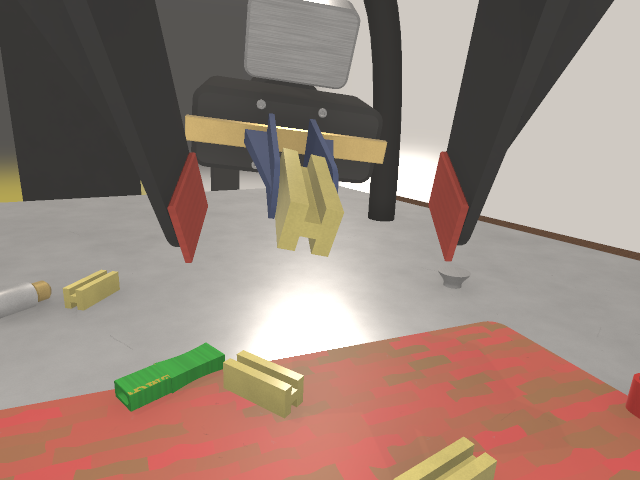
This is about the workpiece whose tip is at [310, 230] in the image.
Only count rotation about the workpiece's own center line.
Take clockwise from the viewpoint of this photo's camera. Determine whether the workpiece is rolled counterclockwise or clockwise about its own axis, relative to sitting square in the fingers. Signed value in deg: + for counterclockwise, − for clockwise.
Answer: -7
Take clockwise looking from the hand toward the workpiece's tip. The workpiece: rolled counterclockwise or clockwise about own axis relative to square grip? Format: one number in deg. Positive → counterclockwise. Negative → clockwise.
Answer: +7
